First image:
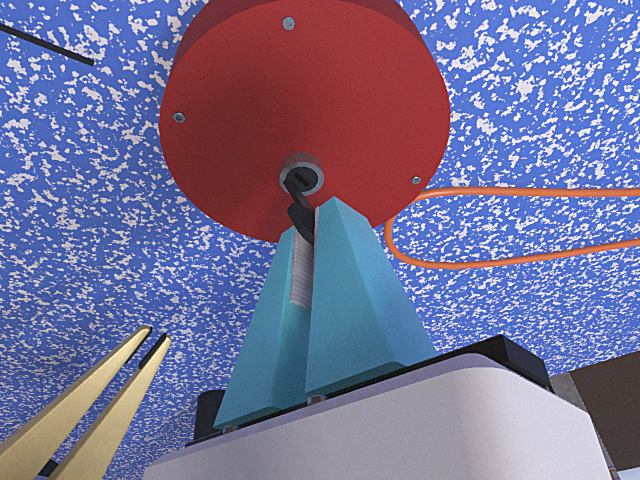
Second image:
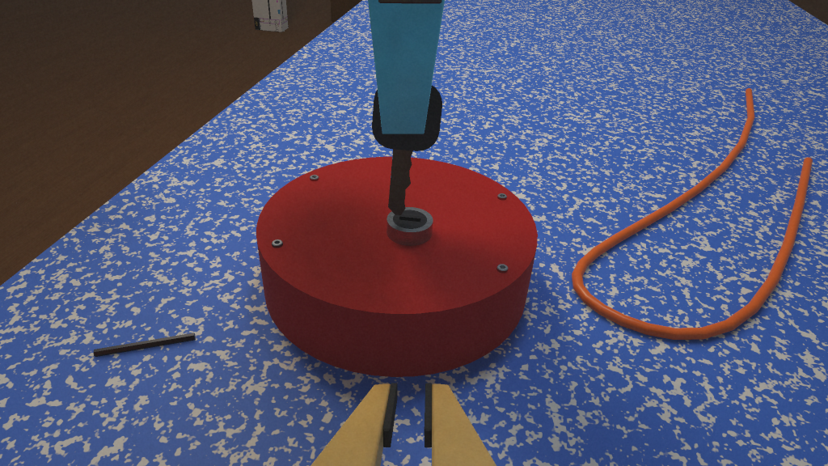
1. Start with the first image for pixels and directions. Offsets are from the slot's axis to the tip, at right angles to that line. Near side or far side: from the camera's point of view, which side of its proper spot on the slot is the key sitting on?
Near side

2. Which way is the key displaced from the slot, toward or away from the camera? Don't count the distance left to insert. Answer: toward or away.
toward

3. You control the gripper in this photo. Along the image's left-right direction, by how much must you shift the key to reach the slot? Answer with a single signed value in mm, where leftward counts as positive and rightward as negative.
-5.3 mm

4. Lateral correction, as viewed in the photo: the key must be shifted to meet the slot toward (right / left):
Right

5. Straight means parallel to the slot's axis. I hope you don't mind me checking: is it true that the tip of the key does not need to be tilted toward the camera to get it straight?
No

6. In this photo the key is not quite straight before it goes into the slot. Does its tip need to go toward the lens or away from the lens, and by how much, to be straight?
Toward the lens, 11°

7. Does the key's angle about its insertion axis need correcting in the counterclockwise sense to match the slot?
No.

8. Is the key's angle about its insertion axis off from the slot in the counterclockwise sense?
Yes.

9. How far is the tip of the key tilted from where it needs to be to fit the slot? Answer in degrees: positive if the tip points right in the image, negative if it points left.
-16°
